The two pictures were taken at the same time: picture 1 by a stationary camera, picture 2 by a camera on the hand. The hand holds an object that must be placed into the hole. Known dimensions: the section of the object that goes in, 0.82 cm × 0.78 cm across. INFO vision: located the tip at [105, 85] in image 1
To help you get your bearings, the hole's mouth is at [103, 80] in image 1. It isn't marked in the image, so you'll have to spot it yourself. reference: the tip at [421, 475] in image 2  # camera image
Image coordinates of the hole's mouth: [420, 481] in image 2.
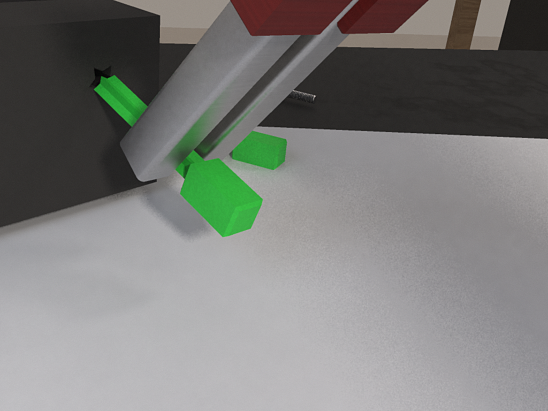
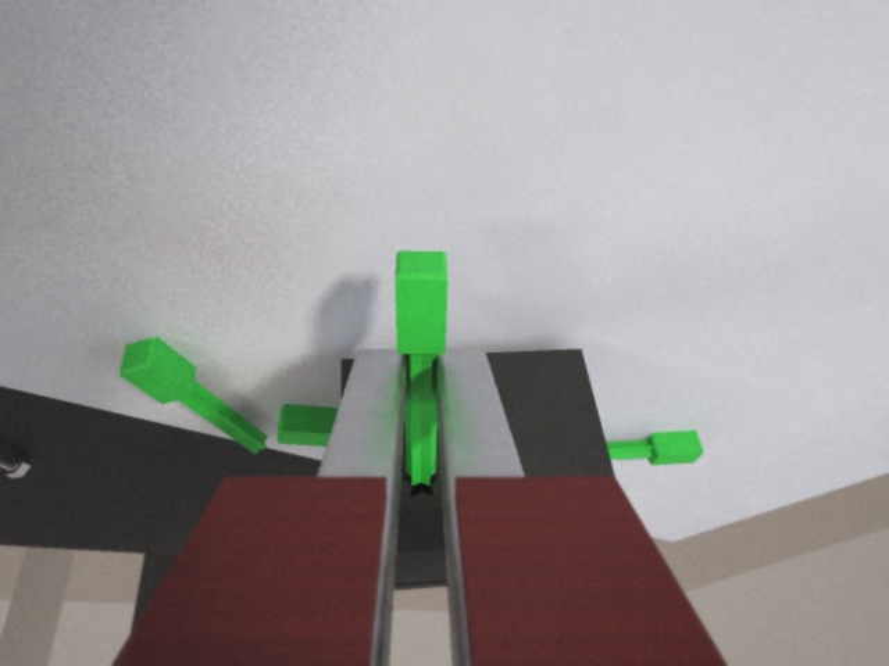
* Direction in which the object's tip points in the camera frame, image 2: [-0.01, 0.79, 0.62]
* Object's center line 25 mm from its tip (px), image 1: [150, 128]
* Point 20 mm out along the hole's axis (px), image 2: [423, 452]
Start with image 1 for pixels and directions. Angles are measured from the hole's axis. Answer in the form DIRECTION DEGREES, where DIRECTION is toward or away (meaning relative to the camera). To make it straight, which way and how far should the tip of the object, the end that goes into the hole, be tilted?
away 9
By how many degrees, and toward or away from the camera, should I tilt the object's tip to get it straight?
9 degrees, away from the camera.
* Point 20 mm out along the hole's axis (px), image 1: [139, 97]
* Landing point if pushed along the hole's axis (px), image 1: [103, 83]
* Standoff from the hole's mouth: 1.4 mm
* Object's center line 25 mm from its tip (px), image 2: [421, 413]
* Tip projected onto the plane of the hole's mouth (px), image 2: [420, 477]
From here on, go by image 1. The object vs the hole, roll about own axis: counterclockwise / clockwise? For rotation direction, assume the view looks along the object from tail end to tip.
Clockwise
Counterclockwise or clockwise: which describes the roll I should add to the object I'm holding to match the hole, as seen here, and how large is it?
Counterclockwise, 5°.
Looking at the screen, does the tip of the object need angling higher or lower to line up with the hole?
Lower
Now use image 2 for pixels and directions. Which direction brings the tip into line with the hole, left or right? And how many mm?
Right, 0.1 mm
